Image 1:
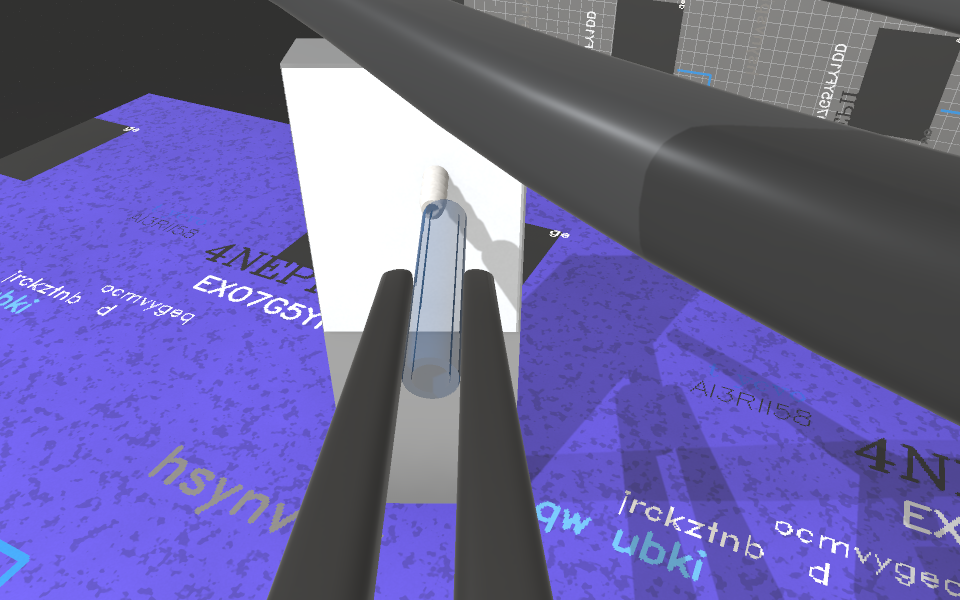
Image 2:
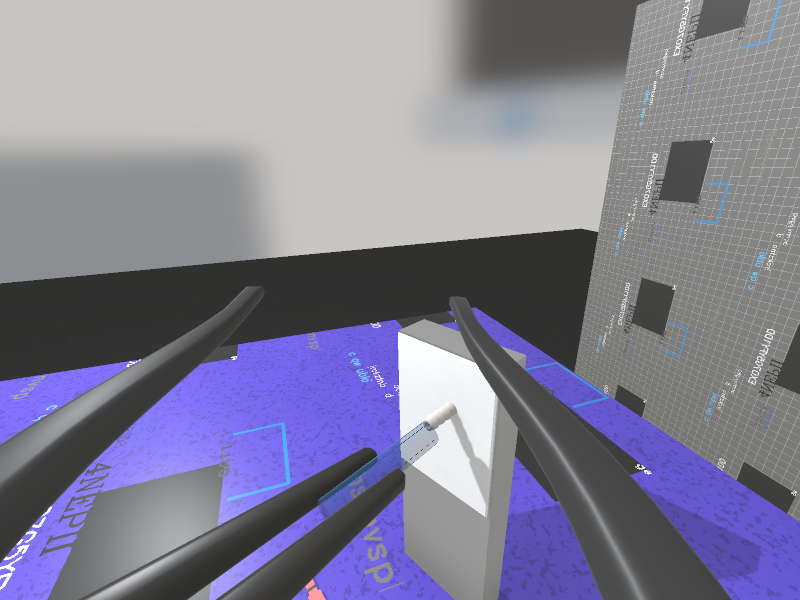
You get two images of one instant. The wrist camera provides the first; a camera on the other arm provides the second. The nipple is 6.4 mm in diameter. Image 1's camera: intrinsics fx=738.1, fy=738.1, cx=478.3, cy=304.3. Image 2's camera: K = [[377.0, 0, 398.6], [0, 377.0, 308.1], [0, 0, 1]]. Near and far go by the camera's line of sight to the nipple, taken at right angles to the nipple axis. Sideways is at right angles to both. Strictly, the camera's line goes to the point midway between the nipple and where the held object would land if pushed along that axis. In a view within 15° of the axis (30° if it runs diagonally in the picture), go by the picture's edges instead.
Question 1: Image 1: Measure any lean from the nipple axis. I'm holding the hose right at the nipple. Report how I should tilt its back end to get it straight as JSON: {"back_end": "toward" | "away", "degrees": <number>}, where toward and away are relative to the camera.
{"back_end": "toward", "degrees": 3}
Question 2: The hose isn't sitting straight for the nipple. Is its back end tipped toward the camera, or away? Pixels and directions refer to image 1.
Away
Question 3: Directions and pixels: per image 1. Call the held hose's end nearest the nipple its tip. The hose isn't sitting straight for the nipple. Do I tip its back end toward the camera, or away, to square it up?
Toward
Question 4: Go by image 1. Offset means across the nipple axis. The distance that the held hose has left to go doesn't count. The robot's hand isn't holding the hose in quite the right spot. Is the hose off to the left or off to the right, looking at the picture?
It's off to the right.
